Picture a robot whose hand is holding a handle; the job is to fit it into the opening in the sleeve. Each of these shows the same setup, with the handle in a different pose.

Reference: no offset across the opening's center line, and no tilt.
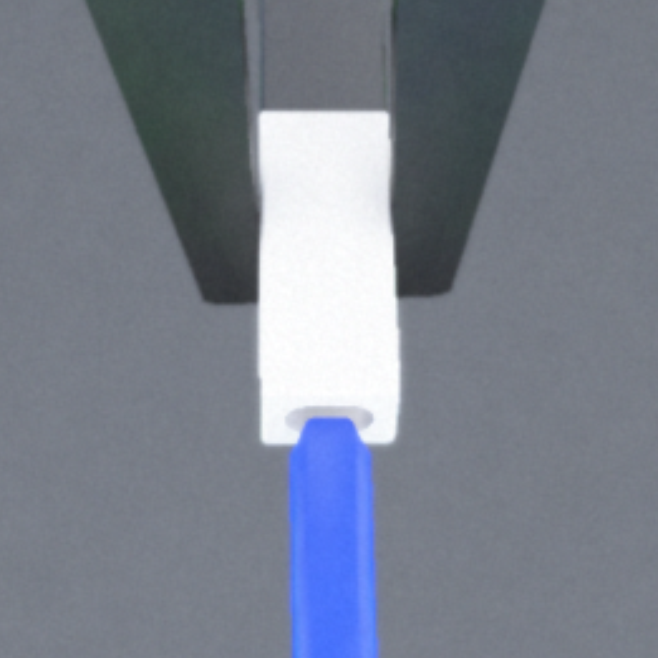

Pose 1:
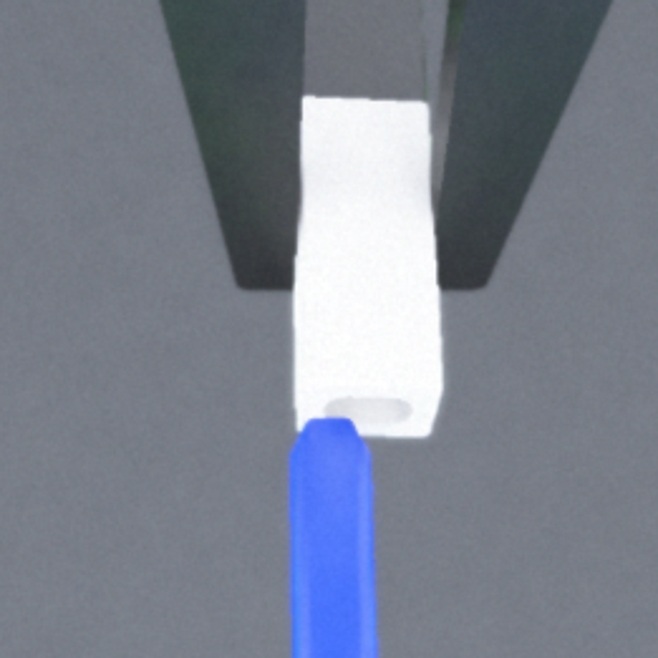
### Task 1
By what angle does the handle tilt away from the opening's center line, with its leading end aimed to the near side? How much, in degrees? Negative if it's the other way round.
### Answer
0
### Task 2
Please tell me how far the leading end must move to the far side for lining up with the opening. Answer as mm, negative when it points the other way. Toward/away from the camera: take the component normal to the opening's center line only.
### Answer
-1.9
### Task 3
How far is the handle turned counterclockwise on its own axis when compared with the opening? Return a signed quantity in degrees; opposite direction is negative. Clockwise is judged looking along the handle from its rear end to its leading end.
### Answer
4
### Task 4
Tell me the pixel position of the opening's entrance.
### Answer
(368, 411)
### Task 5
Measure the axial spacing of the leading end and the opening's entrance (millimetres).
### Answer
0.1

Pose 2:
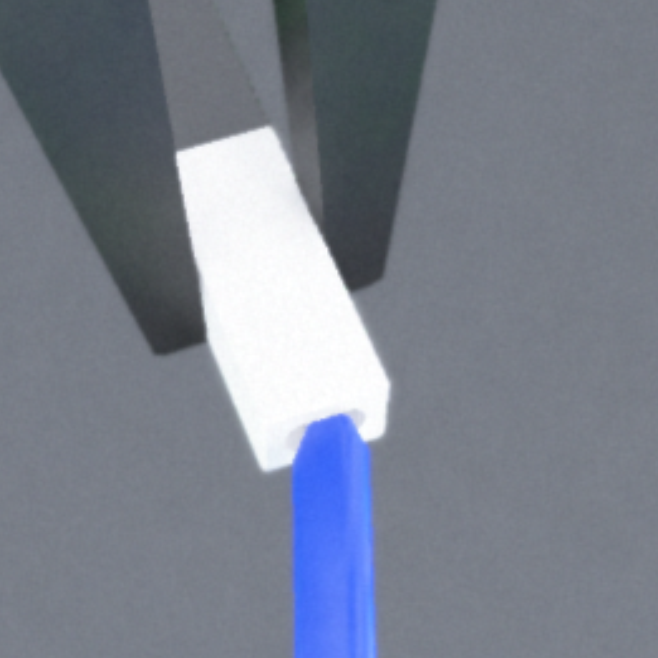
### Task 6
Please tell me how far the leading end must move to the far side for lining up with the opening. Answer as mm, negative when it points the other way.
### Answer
2.4
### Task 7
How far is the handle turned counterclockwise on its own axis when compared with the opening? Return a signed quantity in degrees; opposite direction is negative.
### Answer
28
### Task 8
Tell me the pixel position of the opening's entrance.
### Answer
(325, 430)
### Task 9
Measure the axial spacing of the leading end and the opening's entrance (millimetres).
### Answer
0.9

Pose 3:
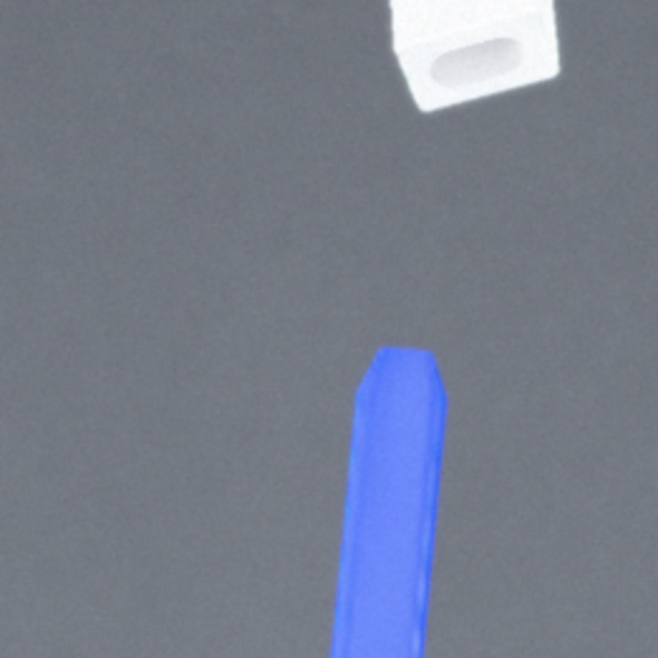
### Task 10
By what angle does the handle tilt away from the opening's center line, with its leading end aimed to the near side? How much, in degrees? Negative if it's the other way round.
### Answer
16
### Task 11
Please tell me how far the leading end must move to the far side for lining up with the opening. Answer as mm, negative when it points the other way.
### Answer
-2.0
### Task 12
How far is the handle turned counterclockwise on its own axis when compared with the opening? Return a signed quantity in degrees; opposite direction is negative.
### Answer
-18
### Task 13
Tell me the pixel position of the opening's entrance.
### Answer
(477, 63)
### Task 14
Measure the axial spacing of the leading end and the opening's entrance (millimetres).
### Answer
30.3

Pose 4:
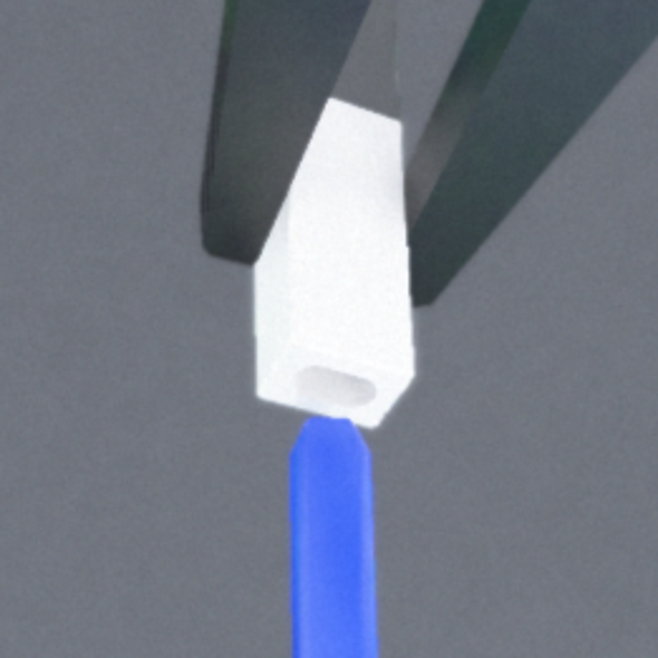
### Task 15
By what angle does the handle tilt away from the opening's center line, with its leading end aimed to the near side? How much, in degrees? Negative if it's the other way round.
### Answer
5
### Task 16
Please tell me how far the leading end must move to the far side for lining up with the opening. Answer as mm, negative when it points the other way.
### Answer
-1.6
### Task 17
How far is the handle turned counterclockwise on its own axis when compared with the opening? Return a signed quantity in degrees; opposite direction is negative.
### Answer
23
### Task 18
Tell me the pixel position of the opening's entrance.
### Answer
(334, 387)
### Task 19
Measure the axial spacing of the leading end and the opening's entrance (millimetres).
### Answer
3.5

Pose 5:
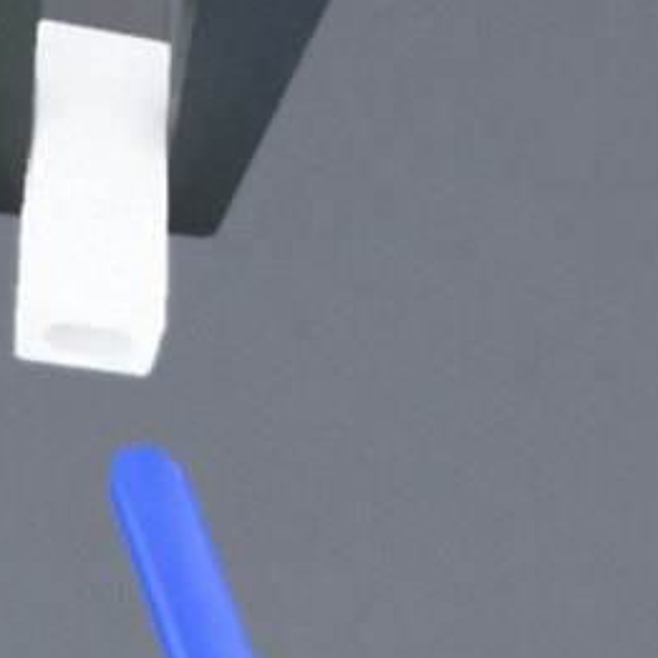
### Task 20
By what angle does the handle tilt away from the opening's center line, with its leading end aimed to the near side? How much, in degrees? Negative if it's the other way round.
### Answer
-3
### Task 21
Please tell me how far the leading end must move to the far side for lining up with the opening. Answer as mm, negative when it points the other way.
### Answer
-5.9
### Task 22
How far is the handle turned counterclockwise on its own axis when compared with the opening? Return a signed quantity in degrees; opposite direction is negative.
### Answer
-2
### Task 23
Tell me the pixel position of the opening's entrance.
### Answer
(89, 341)
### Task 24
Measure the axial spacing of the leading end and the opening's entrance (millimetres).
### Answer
9.6

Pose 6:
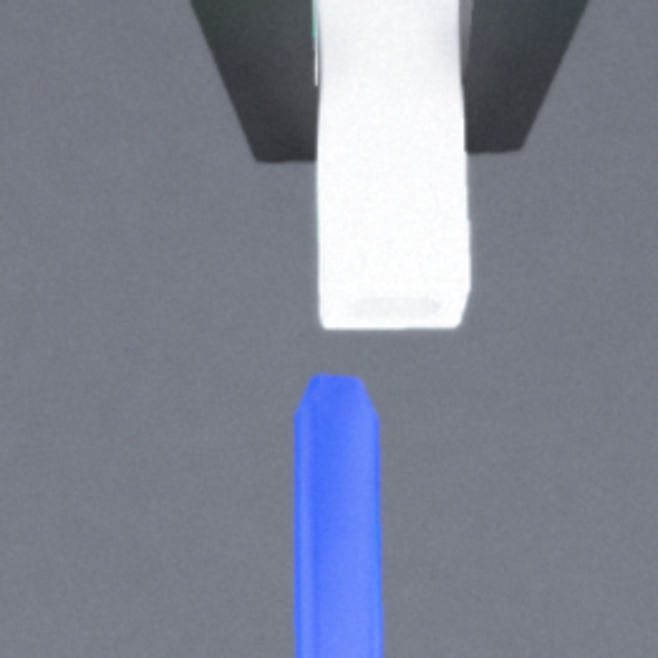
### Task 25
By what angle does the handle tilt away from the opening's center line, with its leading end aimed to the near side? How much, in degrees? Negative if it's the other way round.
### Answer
-3
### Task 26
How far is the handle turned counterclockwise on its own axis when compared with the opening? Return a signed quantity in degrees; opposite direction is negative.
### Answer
-12
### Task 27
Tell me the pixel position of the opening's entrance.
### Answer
(393, 308)
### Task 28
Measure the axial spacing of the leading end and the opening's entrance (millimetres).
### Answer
7.4

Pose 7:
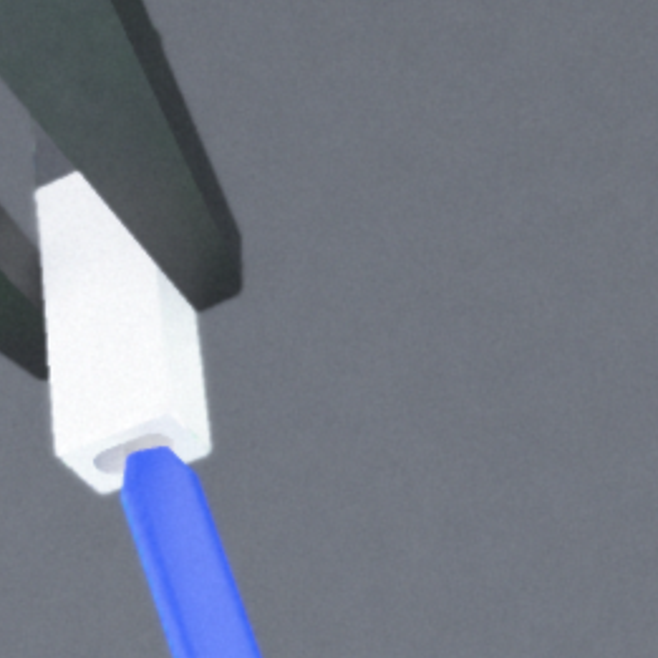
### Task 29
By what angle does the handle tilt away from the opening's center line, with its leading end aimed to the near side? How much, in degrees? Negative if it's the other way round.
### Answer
1
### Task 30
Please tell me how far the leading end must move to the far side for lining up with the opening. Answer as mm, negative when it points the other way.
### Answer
3.2
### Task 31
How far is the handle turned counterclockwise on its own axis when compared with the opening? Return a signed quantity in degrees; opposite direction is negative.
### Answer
-31
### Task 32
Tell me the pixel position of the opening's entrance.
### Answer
(134, 454)
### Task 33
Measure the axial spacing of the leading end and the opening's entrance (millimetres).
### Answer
2.5
